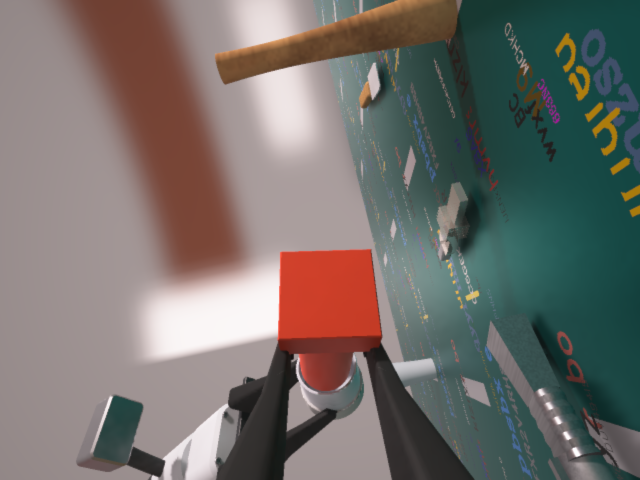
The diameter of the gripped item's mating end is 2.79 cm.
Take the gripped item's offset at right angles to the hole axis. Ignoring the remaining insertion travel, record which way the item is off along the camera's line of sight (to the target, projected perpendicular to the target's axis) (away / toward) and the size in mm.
Toward, 3 mm
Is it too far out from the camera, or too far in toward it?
Too far in toward the camera, 3 mm.
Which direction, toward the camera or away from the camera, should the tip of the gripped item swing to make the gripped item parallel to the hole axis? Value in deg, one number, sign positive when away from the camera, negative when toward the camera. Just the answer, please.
-14
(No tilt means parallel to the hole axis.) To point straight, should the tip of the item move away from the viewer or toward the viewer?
toward
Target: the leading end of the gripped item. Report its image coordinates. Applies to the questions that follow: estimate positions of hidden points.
(325, 366)
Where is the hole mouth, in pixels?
(326, 364)
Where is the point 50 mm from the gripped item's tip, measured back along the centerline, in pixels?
(326, 335)
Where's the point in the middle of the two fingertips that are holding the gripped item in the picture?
(326, 318)
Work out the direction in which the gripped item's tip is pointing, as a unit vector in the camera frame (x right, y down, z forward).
[0.00, 0.56, 0.83]
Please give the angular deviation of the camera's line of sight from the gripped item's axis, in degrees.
16 degrees
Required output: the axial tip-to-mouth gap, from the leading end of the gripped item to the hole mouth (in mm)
5 mm
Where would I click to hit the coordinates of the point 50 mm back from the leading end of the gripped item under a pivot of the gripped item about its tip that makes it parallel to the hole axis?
(309, 316)
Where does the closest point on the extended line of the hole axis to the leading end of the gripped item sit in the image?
(325, 361)
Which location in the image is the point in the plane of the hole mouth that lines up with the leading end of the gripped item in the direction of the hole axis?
(326, 370)
